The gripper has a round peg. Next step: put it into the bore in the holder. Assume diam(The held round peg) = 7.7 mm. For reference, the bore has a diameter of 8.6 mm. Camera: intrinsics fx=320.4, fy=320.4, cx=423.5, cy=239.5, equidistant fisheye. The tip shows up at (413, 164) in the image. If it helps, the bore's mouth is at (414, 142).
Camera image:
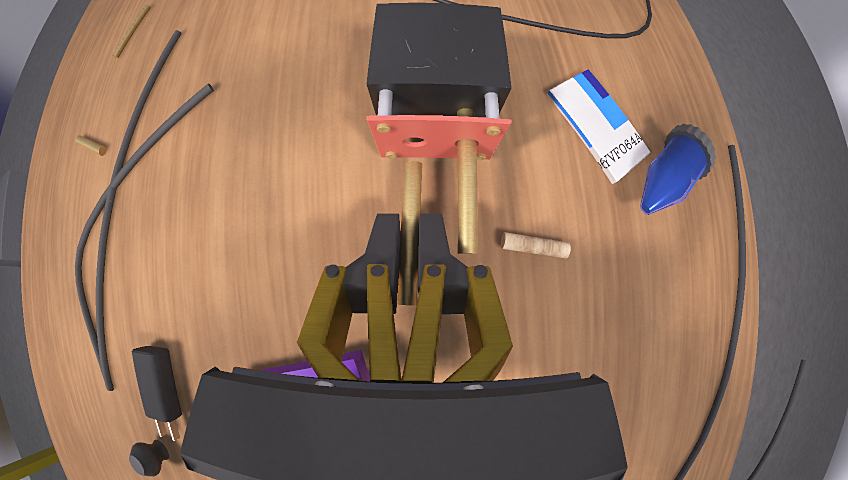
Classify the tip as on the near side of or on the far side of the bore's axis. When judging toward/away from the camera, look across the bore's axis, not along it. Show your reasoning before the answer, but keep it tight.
Tip at (413, 164), bore at (414, 142)
Gap along the axis ≈ 6.2 mm
Pushed straight in, it lands at (413, 150)
Its miss has a component of 8.5 px to the far side
Scale that way ≈ 0.87 px/mm
Offset = 8.5 / 0.87 = 9.8 mm
Final answer: Far side

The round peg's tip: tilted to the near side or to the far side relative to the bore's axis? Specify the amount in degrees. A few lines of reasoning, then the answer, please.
If it were straight, the round peg would be seen about 71° from end-on
It's seen about 68° from end-on
Its tail end leans 71 - 68 = 3° to the near side, so its tip points to the far side
Final answer: 3° to the far side

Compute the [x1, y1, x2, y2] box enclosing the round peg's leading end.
[404, 160, 422, 167]

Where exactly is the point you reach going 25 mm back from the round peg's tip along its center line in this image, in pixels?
(410, 221)

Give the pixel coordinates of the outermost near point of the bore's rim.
(414, 138)

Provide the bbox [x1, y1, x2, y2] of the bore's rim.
[403, 138, 424, 146]

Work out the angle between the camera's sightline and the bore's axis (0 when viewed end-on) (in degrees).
67

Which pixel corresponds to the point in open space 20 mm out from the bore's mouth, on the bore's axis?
(413, 189)

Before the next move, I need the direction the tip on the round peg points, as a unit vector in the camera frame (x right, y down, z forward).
[0.04, -0.99, 0.15]

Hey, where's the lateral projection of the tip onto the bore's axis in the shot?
(414, 156)
